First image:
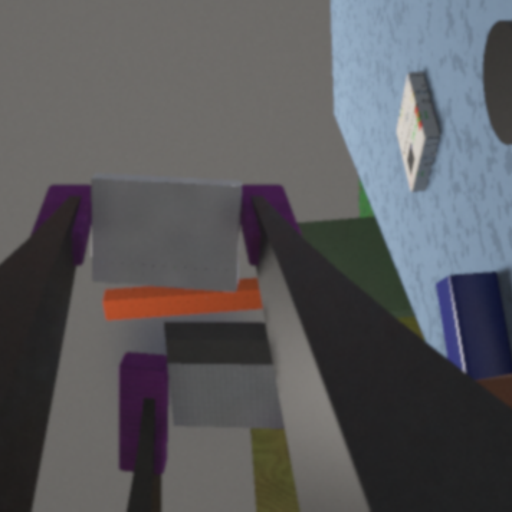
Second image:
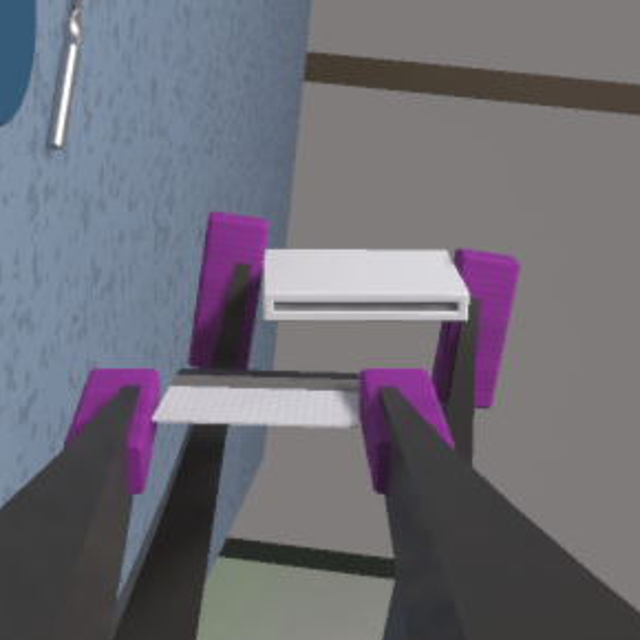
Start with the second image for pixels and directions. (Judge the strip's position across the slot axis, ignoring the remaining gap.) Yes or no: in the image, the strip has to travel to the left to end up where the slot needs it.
No
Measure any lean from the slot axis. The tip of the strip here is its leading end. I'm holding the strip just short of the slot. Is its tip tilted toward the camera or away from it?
Away from the camera.
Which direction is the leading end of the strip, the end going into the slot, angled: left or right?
right
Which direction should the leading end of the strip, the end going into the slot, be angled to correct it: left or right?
left
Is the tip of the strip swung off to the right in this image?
Yes.
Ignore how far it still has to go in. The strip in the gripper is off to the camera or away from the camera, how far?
Away from the camera, 7.2 mm.
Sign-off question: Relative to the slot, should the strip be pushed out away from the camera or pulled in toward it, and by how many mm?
In toward the camera, 7.2 mm
